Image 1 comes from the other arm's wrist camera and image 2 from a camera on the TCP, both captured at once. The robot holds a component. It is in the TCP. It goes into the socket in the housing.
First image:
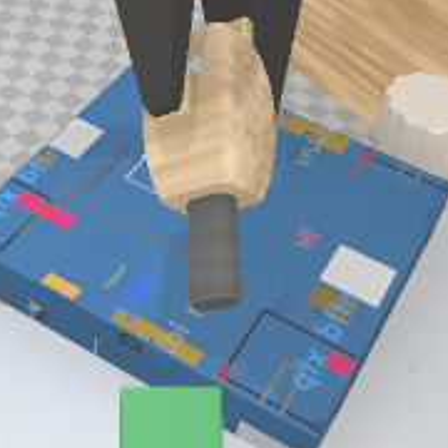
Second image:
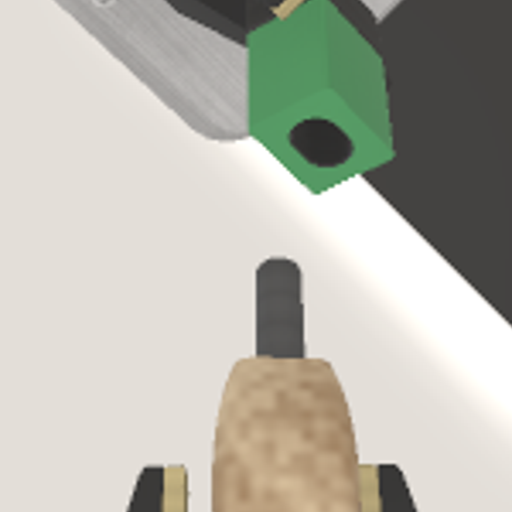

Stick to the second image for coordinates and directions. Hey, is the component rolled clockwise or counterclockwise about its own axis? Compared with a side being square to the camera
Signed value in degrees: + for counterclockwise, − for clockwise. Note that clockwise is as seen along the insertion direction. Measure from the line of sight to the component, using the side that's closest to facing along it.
-2.0

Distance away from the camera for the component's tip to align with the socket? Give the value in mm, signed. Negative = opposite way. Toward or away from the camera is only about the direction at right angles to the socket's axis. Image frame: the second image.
-11

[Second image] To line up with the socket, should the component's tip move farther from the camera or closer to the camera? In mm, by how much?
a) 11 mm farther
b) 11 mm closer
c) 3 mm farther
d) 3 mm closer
b

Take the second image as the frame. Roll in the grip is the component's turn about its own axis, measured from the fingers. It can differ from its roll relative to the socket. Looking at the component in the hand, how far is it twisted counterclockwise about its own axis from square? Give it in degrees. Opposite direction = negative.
-1.5

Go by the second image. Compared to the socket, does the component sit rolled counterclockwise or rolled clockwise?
clockwise

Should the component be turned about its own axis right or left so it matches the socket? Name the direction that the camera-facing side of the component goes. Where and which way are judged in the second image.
left

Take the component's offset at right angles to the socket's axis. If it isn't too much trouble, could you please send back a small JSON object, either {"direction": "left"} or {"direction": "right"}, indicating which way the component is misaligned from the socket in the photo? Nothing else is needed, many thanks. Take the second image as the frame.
{"direction": "left"}
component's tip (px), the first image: [215, 304]
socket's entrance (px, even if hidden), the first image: [170, 395]
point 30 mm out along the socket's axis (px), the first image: [167, 191]
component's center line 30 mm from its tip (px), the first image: [208, 102]
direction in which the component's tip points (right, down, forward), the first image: [0.01, 0.89, -0.46]
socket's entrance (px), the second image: [321, 143]
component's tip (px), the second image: [278, 277]
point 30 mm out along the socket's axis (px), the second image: [336, 377]
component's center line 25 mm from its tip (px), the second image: [284, 489]
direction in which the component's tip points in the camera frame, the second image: [0.02, -0.61, 0.79]
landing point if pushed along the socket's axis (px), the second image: [276, 210]
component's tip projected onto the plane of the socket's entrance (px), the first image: [218, 378]
